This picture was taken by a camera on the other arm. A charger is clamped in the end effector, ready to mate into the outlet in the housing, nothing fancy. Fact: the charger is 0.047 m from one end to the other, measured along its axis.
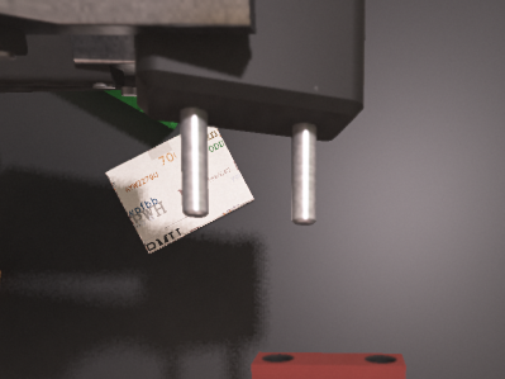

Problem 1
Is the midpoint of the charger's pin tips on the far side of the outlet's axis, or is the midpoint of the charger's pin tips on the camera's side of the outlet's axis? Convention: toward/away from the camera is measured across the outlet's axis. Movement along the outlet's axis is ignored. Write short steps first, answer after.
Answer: Tip at (251, 219), outlet at (329, 358)
Gap along the axis ≈ 24.5 mm
Pushed straight in, it lands at (257, 355)
Its miss has a component of 4.3 px away from the camera
Scale that way ≈ 1.41 px/mm
Offset = 4.3 / 1.41 = 3.0 mm
Final answer: far side
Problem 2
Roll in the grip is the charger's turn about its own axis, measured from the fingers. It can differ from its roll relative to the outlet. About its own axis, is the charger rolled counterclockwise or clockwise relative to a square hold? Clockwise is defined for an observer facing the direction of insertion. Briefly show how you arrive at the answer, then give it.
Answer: Across its tip, its midline runs from (182, 214) to (315, 224)
Square in the fingers, that would run from (185, 219) to (317, 220)
So it's rolled about 21° counterclockwise
Final answer: counterclockwise
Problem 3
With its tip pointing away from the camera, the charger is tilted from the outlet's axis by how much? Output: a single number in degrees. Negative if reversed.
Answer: -12
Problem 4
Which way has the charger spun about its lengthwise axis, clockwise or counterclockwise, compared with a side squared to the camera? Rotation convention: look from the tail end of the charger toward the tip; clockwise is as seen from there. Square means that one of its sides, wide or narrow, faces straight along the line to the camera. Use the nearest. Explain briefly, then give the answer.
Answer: Across its tip, its midline runs from (182, 214) to (315, 224)
Square to the camera, that would run from (183, 217) to (317, 222)
So it's rolled about 10° counterclockwise
Final answer: counterclockwise
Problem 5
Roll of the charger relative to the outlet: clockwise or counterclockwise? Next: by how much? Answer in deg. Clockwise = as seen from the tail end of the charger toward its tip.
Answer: 21° counterclockwise
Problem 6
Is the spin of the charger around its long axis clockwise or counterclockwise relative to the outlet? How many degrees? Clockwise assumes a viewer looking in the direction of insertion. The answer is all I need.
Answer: 21° counterclockwise
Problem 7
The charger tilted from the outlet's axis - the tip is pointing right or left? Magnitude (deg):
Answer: 1° left
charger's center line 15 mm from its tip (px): (251, 130)
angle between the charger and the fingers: 90°
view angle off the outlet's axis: 75°
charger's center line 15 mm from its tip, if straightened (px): (247, 125)
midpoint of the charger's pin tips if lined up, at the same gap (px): (329, 220)
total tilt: 12°
